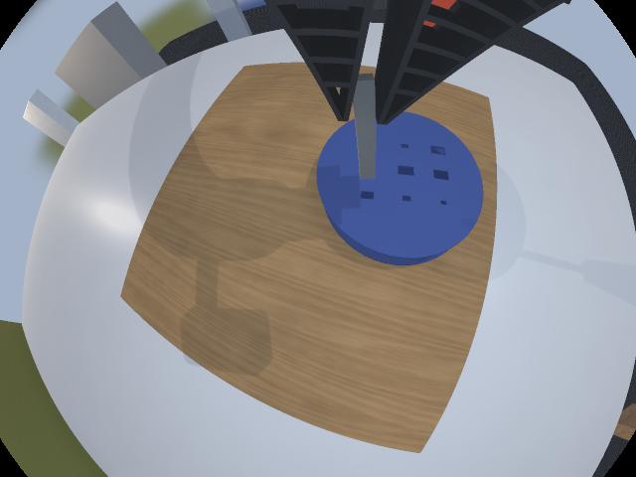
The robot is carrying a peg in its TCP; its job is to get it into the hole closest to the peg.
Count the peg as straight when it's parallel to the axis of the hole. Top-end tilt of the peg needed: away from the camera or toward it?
The top end needs tilting 5° toward the camera.
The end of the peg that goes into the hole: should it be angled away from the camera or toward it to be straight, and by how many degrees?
Away from the camera, 5°
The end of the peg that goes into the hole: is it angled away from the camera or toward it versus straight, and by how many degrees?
Toward the camera, 5°
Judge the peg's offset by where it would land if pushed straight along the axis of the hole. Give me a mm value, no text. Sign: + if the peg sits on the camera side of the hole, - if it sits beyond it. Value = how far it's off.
3.2
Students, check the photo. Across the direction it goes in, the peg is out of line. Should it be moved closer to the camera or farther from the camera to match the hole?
Farther
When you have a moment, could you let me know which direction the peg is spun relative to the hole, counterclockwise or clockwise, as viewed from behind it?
Counterclockwise
